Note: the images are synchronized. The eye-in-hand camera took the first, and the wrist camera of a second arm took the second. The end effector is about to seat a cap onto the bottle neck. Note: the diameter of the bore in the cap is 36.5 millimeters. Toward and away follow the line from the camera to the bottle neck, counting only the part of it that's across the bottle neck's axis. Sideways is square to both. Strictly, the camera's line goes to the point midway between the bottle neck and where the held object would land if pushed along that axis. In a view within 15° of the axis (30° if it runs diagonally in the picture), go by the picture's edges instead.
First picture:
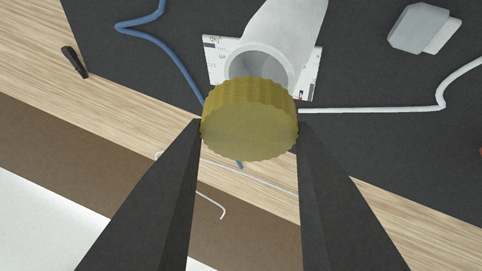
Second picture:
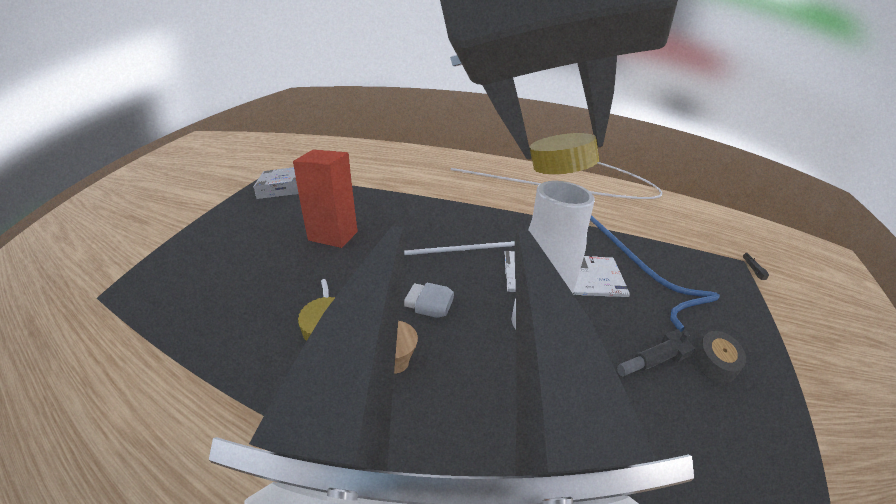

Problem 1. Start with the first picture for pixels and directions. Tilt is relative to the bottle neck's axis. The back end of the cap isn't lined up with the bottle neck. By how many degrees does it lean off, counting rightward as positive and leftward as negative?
+18°
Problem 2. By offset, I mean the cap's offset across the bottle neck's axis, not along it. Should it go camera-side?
Yes.
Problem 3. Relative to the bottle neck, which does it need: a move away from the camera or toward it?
toward
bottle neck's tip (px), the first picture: (257, 80)
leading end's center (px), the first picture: (249, 112)
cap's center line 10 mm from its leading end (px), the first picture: (248, 129)
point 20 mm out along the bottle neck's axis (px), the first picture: (242, 105)
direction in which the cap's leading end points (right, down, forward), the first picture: [0.04, -0.79, 0.61]
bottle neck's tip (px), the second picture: (566, 192)
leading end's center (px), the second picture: (566, 163)
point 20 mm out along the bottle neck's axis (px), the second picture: (571, 161)
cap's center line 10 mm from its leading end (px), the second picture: (563, 147)
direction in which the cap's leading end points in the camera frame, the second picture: [0.27, 0.86, 0.44]
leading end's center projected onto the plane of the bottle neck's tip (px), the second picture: (562, 188)
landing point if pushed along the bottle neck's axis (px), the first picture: (260, 90)
